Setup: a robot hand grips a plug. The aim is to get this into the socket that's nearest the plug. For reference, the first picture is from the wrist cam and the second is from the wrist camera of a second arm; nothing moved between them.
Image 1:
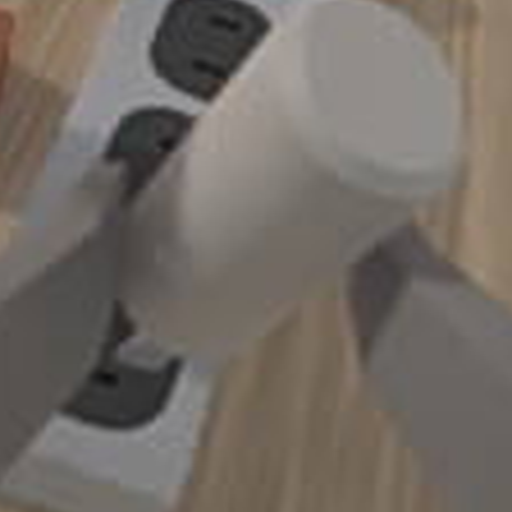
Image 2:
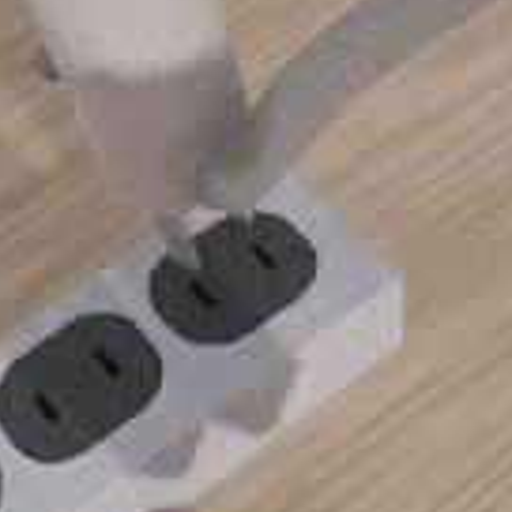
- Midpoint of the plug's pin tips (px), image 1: (140, 322)
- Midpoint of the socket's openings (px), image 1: (109, 338)
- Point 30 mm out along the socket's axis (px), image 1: (150, 238)
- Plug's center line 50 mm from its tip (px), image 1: (314, 151)
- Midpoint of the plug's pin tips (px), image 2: (212, 239)
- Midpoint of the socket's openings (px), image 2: (232, 274)
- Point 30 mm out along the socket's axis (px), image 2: (205, 163)
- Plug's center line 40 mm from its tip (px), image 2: (143, 50)
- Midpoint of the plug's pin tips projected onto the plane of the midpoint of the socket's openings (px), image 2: (219, 264)
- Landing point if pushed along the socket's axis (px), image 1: (131, 344)
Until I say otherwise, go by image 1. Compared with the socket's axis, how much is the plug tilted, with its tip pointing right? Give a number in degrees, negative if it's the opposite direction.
-11
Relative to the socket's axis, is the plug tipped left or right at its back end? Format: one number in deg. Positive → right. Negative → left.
11
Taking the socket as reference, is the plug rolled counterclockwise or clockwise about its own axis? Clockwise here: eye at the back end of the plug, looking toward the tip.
Counterclockwise
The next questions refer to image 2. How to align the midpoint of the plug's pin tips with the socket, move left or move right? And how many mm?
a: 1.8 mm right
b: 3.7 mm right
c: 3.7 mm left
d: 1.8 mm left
a
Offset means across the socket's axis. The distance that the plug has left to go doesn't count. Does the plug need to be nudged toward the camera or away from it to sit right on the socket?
Toward it
